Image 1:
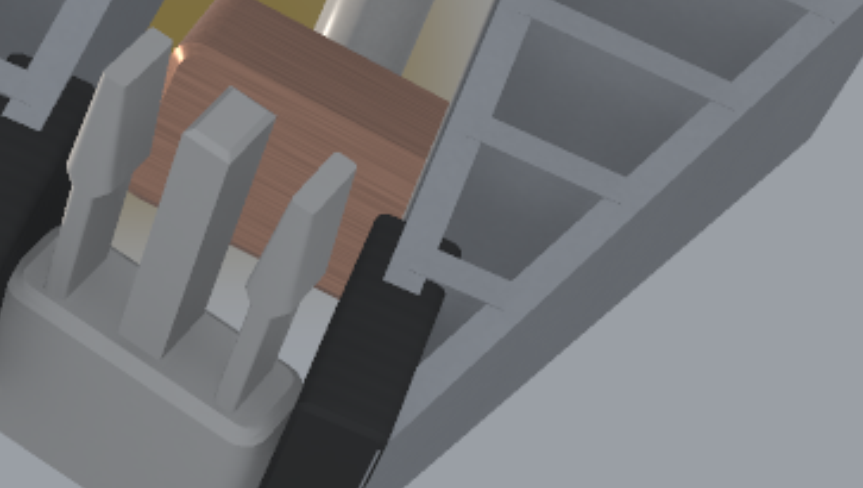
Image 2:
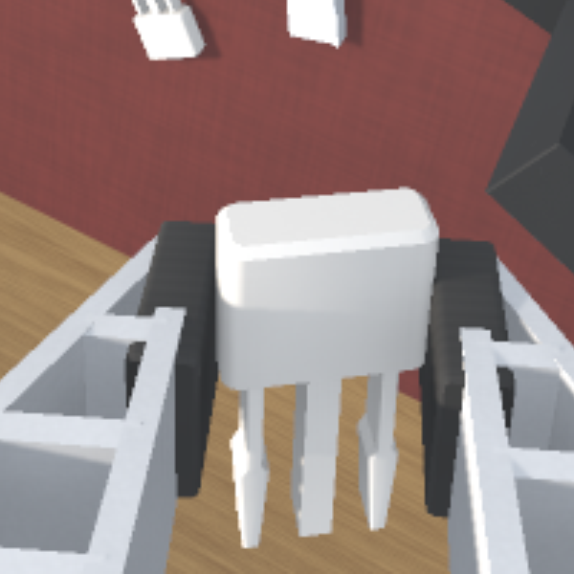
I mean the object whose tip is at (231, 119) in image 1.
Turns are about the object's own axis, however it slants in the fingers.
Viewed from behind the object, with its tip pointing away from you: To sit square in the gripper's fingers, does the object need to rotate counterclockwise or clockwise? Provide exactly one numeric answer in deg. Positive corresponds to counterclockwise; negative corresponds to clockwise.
-14
